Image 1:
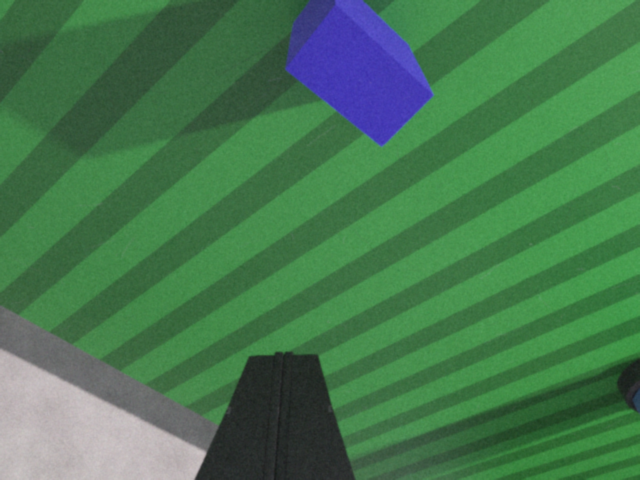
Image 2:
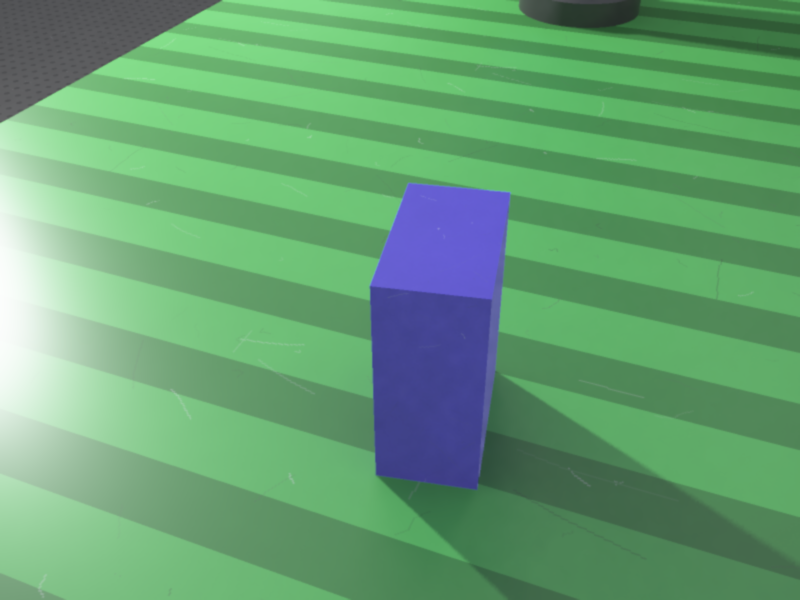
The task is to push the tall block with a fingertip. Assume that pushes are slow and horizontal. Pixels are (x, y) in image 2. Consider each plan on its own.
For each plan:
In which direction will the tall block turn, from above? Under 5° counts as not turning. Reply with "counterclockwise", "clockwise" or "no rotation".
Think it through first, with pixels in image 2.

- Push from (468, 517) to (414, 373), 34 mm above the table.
Center of mass: (442, 335)
Looking along the push, its line passes 12 mm left of the center of mass.
Pushing on the left turns it clockwise.
Answer: clockwise

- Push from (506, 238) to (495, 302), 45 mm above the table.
Center of mass: (442, 335)
Looking along the push, its line passes 15 mm left of the center of mass.
Pushing on the left turns it clockwise.
Answer: clockwise
